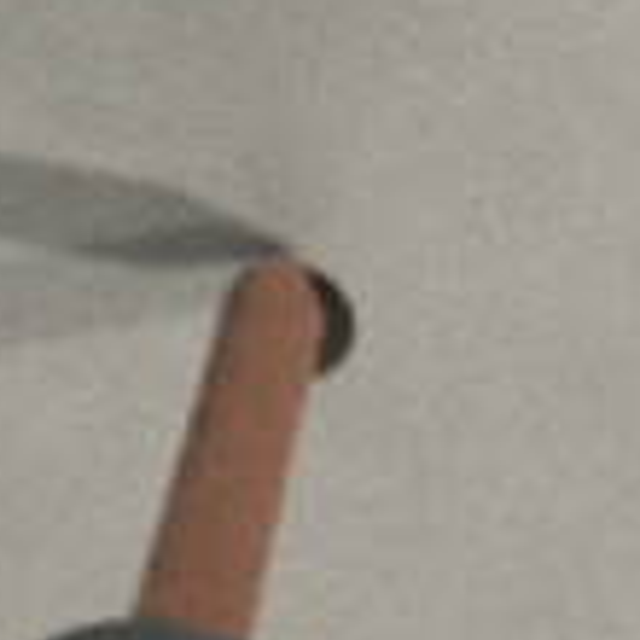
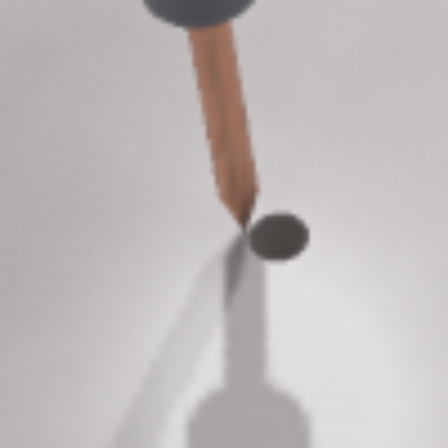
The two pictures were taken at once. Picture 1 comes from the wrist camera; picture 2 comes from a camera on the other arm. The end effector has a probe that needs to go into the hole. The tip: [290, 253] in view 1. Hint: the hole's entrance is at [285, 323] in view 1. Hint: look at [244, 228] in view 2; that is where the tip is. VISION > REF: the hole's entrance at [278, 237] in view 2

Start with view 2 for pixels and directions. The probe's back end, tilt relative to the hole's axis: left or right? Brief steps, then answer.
Tip at [244, 228]
30 mm back along its center line: [213, 53]
If it were straight, that would be at [224, 52]
The difference has a component of 10.9 px left
At about 9.78 px/mm, that's 10.9 / 9.78 = 1.1 mm
Its back end leans asin(1.1 / 30) = 2° that way, so its tip points right
Final answer: left
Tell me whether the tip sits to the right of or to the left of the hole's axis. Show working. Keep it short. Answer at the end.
Tip at [244, 228], hole at [278, 237]
Gap along the axis ≈ 0.2 mm
Pushed straight in, it lands at [245, 229]
Its miss has a component of 32.8 px left
Scale that way ≈ 9.03 px/mm
Offset = 32.8 / 9.03 = 3.6 mm
Final answer: left
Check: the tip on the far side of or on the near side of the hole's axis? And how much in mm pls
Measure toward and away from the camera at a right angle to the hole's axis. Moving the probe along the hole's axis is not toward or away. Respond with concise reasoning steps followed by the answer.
View 2: tip at [244, 228], hole at [278, 237]
View 1: tip at [290, 253], hole at [285, 323]
Let g be the gap along the axis, d the offset away from view 2's camera, and s the offset to the right in view 2
s ≈ -3.6 mm
In view 2 it looks 1.3 mm out along the axis: 0.6 g + 0.8 d + 0.01 s = 1.3
In view 1 it looks -3.3 mm out along the axis: 0.5 g - 0.44 d + 0.74 s = -3.3
Solving: g = 0.1 mm, d = 1.6 mm
Final answer: far side, 1.6 mm
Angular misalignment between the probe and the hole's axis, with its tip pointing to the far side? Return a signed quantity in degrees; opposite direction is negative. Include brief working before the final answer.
If it were straight, the probe would be seen about 37° from end-on
It's seen about 37° from end-on
Its back end leans 37 - 37 = 0°
Final answer: 0
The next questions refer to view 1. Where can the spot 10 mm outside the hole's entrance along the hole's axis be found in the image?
[261, 432]
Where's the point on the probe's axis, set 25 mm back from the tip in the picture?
[217, 528]
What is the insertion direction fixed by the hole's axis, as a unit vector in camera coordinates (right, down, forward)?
[-0.02, -0.55, 0.83]
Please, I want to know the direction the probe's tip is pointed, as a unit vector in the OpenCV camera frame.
[-0.01, -0.52, 0.85]
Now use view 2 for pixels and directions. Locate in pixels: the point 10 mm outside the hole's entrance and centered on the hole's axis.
[273, 181]
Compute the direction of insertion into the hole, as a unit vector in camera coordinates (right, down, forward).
[0.05, 0.68, 0.73]
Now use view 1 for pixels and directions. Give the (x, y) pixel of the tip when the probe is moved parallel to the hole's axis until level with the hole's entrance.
[290, 251]
